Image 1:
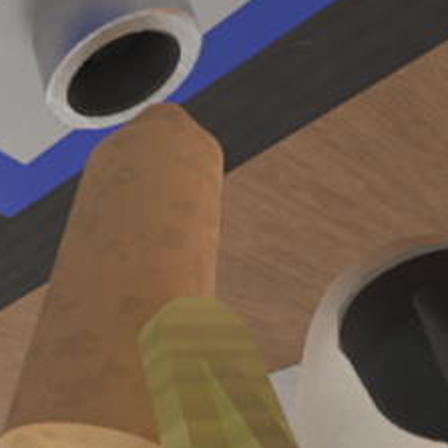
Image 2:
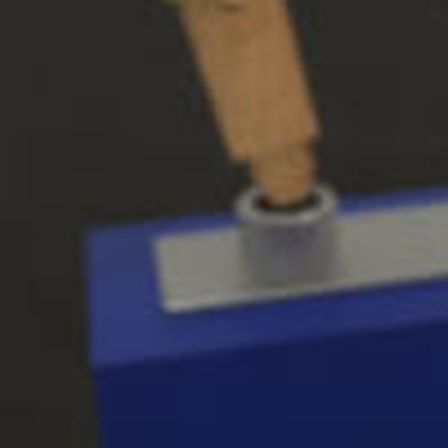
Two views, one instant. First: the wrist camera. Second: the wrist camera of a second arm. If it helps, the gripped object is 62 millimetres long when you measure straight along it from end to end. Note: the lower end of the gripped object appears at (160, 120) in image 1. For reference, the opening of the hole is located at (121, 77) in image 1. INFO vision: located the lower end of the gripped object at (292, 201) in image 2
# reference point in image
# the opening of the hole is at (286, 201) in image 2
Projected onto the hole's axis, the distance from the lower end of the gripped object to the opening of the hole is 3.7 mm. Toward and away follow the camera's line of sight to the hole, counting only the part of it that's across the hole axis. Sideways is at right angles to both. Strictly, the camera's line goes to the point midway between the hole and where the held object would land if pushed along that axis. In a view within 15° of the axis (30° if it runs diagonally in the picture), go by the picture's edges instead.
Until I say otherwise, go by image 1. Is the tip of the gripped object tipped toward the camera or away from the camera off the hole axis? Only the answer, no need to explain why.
away
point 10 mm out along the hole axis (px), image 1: (137, 126)
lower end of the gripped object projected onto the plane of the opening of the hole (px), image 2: (293, 217)
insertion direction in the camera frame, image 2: [0.04, 0.94, 0.33]
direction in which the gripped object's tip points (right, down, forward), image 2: [0.29, 0.96, 0.00]
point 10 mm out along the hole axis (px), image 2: (283, 157)
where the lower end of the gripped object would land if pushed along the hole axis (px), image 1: (154, 102)

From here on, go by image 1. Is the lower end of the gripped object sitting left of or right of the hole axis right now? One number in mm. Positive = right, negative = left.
2.9

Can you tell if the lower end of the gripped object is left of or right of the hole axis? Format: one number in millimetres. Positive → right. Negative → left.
2.9

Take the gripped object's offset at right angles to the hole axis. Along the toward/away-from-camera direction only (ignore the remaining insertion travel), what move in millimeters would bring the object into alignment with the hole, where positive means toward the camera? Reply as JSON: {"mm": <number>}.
{"mm": 9.2}

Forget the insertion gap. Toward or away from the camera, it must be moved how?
Toward the camera
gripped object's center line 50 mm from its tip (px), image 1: (108, 382)

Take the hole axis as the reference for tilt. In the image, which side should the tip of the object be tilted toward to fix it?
Left
